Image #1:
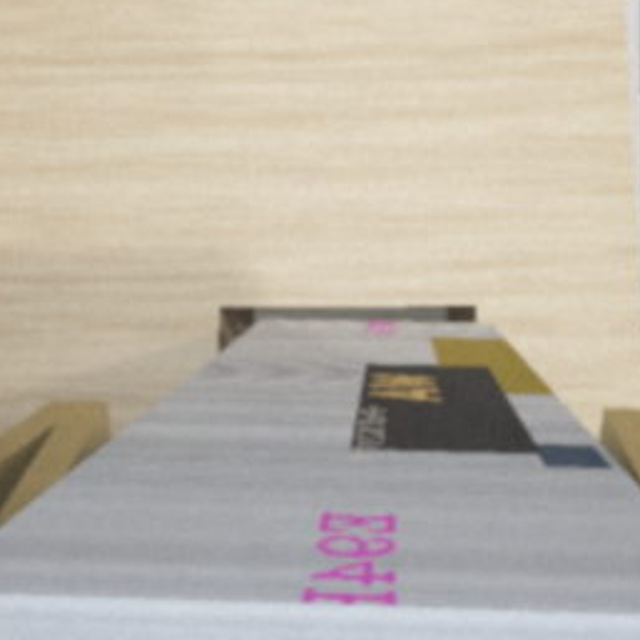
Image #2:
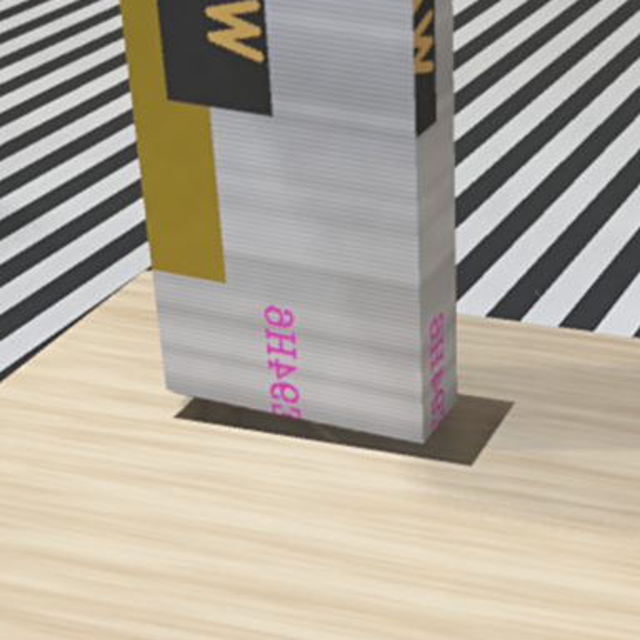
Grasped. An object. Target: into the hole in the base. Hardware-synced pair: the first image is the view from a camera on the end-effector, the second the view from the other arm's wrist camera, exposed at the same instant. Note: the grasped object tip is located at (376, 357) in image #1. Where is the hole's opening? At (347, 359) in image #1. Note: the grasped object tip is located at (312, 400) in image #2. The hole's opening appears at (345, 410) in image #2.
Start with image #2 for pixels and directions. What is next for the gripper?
Tilt the object's rear end 2 degrees left, pivoting on its tip. Shift the object 2.8 mm right. Then push it straight in.
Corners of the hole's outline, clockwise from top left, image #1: (218, 306), (476, 305), (479, 413), (216, 414)
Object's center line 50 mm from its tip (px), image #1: (357, 511)
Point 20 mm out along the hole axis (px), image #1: (345, 397)
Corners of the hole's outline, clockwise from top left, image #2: (172, 418), (233, 359), (515, 402), (471, 466)
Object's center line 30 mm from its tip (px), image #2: (291, 80)
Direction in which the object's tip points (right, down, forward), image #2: [-0.04, 0.86, 0.50]
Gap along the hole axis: 0.6 mm
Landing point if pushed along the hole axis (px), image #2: (313, 406)
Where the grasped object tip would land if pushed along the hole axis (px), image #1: (376, 356)
